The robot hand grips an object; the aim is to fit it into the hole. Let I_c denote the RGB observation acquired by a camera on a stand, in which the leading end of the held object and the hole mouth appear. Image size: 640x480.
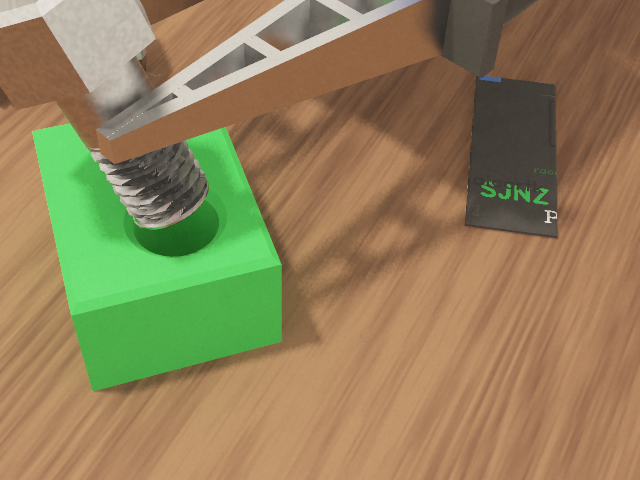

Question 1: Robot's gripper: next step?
Tilt the object's rear end 21 degrees right and 13 degrees towards the camera, pivoting on its tip. Then guide it straight in.
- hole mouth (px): (175, 218)
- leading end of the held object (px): (172, 202)
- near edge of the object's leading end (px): (172, 225)
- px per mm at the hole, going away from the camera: 3.1
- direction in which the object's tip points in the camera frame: [0.36, 0.71, 0.60]
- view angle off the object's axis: 59 degrees
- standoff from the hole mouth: 5.4 mm
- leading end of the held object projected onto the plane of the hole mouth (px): (174, 218)
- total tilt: 24 degrees
